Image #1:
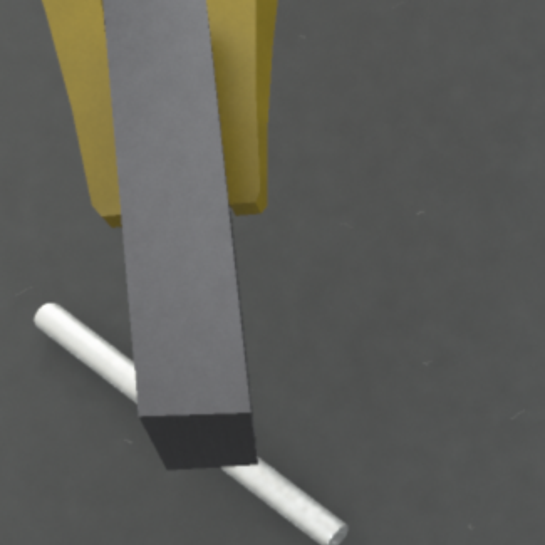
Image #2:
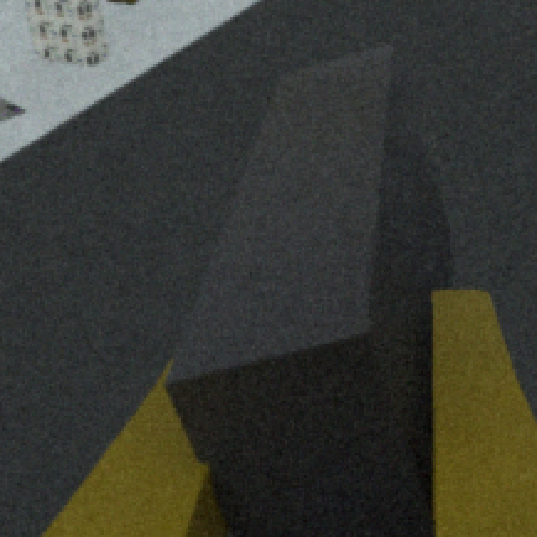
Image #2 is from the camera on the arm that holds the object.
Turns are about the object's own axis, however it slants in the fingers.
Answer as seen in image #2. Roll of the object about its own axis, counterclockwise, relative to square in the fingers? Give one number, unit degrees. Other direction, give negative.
14
